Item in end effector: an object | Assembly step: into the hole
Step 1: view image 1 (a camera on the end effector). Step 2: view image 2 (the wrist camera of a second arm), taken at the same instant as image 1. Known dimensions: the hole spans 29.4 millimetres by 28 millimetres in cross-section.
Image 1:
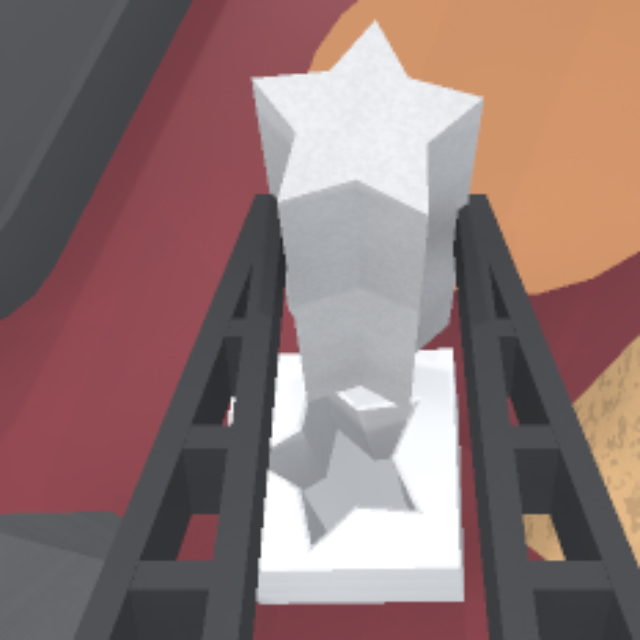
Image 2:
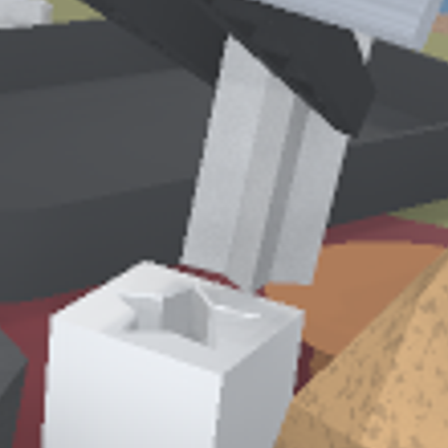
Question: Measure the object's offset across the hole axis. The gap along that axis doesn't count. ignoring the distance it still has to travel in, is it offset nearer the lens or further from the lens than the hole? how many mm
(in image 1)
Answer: further from the lens, 16 mm

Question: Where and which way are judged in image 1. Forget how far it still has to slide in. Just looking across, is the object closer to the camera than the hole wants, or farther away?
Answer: farther away

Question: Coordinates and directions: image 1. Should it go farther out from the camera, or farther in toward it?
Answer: Farther in toward the camera, 16 mm.

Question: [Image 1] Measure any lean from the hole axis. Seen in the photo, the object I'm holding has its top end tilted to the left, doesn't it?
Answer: No

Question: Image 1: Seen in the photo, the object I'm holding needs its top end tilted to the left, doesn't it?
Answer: Yes

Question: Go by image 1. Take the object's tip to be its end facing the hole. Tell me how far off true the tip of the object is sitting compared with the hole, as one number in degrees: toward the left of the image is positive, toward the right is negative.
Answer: 5.3°

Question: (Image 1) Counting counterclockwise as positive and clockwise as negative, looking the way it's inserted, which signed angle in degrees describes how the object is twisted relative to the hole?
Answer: -23.7°

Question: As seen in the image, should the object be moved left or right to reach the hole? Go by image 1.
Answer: Left

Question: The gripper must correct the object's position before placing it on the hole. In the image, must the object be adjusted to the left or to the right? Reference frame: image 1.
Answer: To the left

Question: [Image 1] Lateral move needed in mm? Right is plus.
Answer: -10 mm
